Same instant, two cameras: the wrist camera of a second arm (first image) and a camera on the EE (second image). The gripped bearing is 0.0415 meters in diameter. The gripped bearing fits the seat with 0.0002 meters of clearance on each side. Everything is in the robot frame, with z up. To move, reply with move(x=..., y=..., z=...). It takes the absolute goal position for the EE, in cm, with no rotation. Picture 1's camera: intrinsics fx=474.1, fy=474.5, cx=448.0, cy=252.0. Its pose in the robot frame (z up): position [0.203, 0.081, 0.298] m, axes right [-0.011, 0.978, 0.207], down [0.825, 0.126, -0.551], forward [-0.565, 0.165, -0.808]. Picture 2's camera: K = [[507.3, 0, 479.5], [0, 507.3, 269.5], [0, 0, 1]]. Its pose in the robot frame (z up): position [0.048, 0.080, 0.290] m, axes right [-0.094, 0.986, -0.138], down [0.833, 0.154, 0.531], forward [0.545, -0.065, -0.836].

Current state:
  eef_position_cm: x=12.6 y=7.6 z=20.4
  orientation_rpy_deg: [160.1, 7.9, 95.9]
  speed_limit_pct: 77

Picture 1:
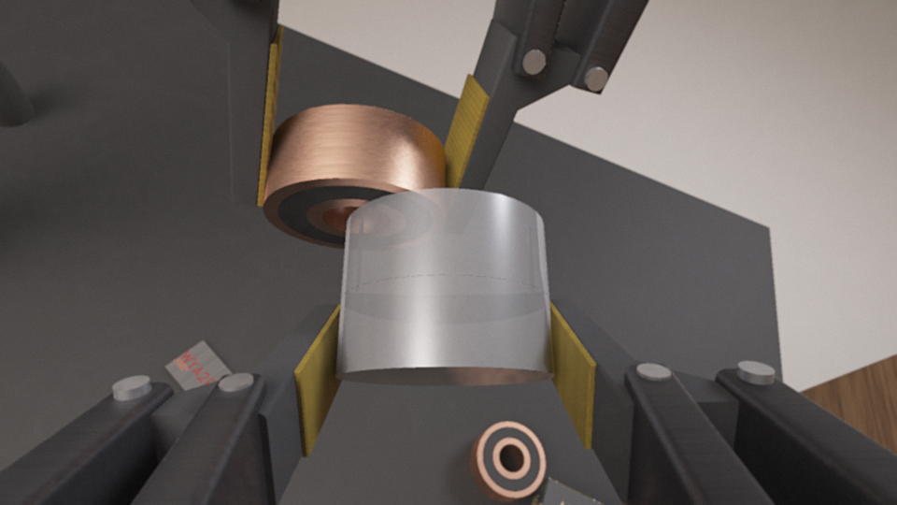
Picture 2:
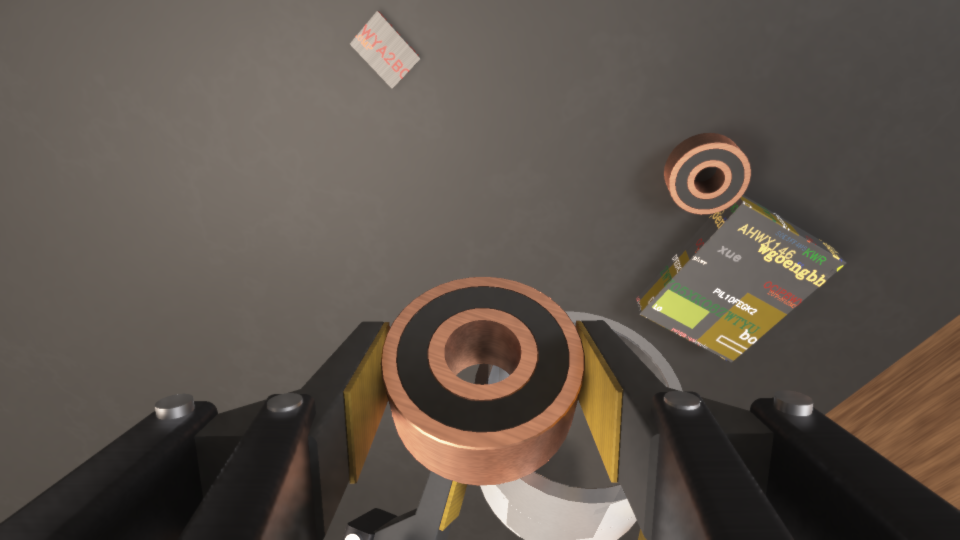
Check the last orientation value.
[160.1, 7.9, 95.9]
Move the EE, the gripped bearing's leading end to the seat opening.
move(x=12.4, y=9.8, z=20.1)
